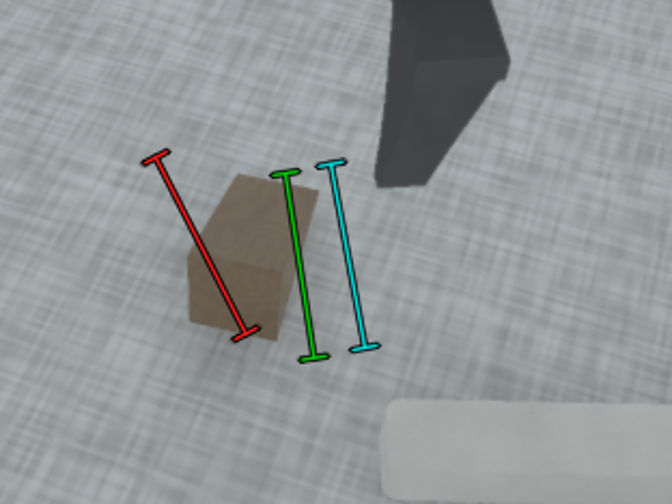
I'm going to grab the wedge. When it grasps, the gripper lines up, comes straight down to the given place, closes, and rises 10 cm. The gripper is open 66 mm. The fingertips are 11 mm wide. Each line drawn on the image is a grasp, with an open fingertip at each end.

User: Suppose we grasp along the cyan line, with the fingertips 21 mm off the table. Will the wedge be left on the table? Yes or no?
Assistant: Yes
